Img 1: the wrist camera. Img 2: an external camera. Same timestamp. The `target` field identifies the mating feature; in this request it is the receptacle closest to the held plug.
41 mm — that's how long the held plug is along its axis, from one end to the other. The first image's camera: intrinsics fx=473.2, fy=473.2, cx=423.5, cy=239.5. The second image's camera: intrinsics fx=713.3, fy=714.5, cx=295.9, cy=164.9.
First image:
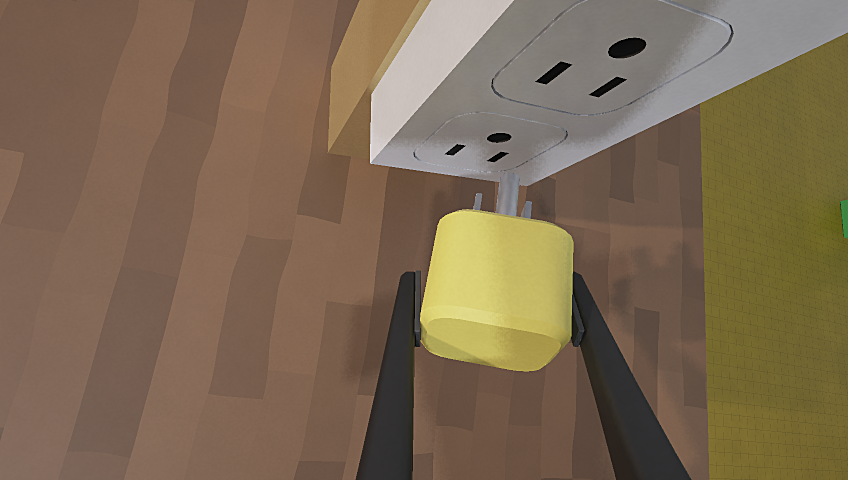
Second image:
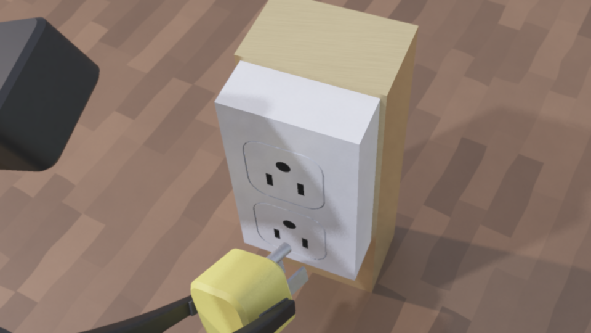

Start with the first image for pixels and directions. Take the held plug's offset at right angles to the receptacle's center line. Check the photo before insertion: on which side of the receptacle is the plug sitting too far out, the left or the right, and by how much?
The right, 4.4 mm

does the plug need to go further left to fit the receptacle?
yes

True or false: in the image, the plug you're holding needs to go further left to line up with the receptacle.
True

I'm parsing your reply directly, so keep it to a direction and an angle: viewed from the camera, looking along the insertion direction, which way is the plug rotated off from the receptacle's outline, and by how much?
counterclockwise 23°

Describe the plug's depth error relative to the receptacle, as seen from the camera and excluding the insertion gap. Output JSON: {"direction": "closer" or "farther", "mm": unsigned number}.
{"direction": "farther", "mm": 2.8}

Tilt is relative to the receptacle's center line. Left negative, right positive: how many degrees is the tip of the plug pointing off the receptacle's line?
7°

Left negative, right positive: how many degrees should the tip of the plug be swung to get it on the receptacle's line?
-7°

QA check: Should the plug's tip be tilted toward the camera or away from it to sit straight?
The tip should be tilted 20° toward the camera.

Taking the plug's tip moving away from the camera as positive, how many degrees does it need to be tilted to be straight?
-20°

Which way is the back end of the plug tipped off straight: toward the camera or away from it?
The back end is tipped toward the camera.
